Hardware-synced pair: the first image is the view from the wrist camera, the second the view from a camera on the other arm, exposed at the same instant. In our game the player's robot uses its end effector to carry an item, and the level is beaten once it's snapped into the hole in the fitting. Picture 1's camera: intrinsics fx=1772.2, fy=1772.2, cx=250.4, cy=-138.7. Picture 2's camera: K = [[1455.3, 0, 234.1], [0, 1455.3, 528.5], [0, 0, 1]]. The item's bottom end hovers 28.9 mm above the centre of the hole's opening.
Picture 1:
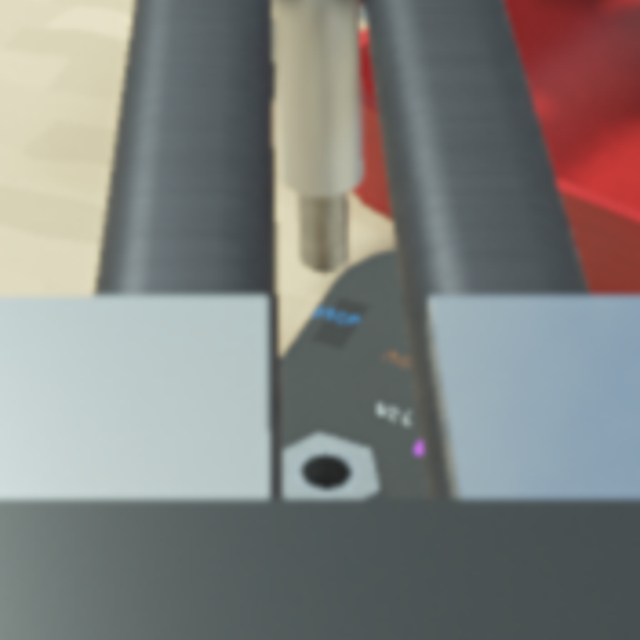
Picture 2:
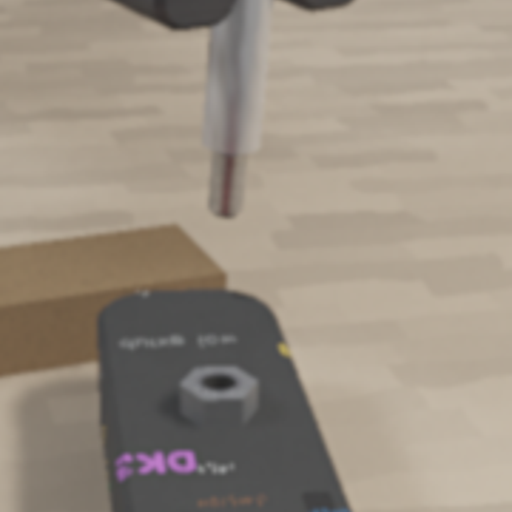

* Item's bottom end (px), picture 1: [324, 263]
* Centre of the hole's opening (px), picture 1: [326, 472]
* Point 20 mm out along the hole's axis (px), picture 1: [329, 329]
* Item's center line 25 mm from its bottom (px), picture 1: [317, 55]
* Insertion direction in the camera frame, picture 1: [0.00, 0.92, 0.39]
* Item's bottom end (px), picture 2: [224, 213]
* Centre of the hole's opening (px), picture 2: [219, 382]
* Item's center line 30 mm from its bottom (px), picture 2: [241, 14]
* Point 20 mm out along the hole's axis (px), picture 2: [221, 269]
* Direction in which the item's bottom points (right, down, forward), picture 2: [-0.08, 0.83, 0.56]
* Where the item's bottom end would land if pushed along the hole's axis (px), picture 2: [221, 381]
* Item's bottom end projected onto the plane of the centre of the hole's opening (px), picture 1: [320, 473]

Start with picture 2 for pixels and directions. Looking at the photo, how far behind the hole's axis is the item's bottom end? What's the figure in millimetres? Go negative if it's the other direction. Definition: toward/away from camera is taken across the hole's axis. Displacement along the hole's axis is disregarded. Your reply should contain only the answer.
0.6

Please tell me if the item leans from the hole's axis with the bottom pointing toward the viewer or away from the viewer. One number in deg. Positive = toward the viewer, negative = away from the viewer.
-1

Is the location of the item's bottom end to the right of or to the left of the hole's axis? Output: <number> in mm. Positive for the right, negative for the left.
0.4

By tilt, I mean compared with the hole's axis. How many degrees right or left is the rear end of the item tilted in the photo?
3° right.

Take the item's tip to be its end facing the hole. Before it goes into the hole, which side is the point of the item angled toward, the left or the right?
It's angled toward the left.
